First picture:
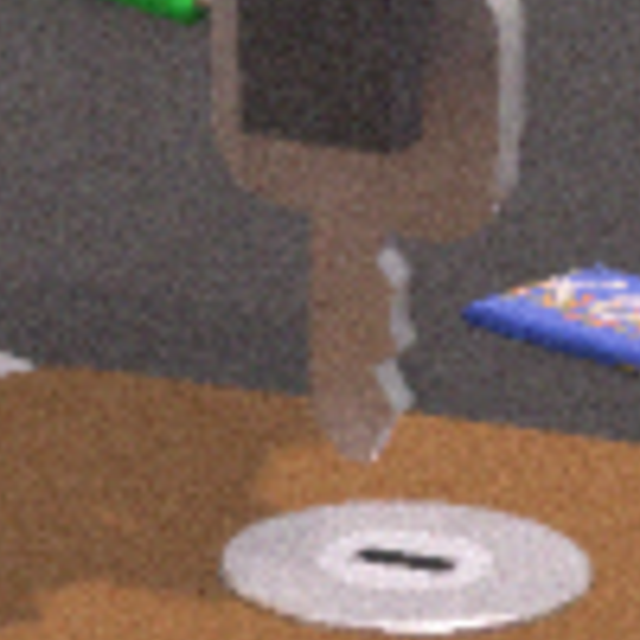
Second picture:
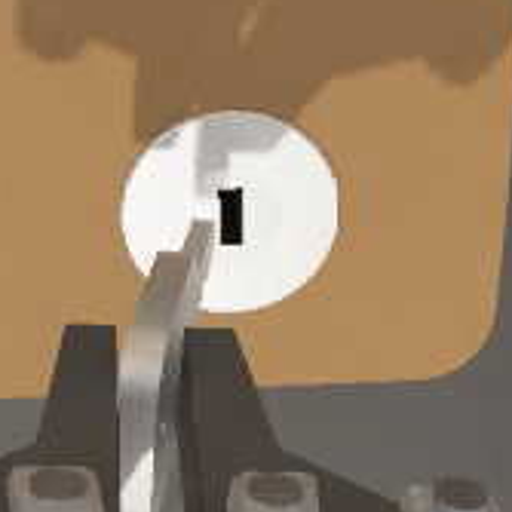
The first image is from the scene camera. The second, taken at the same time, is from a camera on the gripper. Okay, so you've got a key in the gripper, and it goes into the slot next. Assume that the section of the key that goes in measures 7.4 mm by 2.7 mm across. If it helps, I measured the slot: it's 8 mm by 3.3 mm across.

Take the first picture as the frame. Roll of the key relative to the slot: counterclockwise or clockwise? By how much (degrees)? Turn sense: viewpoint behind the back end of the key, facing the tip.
clockwise, 5°

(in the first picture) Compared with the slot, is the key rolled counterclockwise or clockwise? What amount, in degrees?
clockwise, 5°

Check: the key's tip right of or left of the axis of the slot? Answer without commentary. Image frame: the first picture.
left

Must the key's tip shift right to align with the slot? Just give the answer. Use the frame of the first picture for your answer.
yes

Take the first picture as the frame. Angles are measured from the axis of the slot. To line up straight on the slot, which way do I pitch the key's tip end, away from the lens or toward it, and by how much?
Toward the lens, 13°

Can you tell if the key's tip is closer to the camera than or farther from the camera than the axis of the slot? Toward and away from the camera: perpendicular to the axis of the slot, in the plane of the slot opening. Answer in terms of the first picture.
closer
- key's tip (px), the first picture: [363, 452]
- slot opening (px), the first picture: [404, 560]
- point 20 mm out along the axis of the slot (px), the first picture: [412, 308]
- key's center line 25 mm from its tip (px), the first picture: [364, 159]
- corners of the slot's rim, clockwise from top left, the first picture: [348, 559], [363, 546], [461, 561], [446, 574]
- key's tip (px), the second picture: [205, 234]
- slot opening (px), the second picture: [231, 216]
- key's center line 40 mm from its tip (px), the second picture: [141, 436]
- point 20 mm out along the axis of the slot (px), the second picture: [247, 287]
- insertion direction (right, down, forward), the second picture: [0.01, -0.54, 0.84]
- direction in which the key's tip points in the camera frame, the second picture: [0.23, -0.59, 0.77]
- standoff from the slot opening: 9.7 mm
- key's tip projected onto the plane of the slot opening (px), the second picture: [199, 203]
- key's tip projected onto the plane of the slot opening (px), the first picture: [360, 573]
